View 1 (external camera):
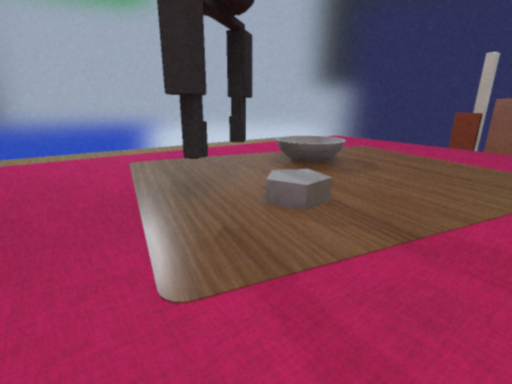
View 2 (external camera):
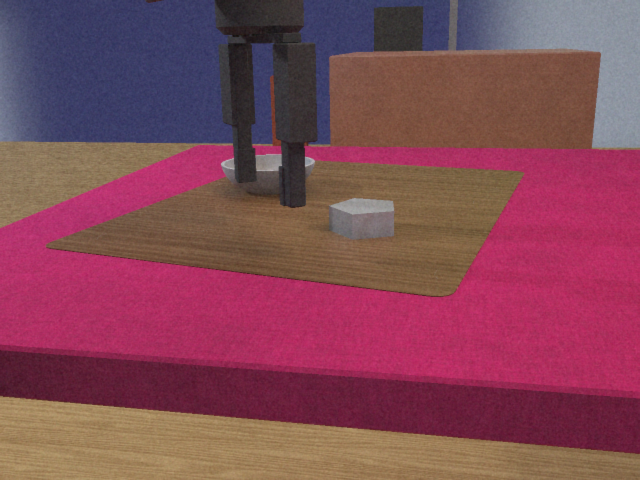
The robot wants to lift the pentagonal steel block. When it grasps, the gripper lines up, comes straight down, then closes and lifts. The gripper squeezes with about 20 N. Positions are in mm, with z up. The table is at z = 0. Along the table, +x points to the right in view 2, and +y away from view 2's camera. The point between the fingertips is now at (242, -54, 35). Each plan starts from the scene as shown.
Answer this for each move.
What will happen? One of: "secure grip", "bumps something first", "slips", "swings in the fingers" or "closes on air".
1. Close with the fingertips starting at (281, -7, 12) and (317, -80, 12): secure grip
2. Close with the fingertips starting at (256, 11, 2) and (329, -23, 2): bumps something first
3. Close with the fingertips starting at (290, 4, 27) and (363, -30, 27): closes on air
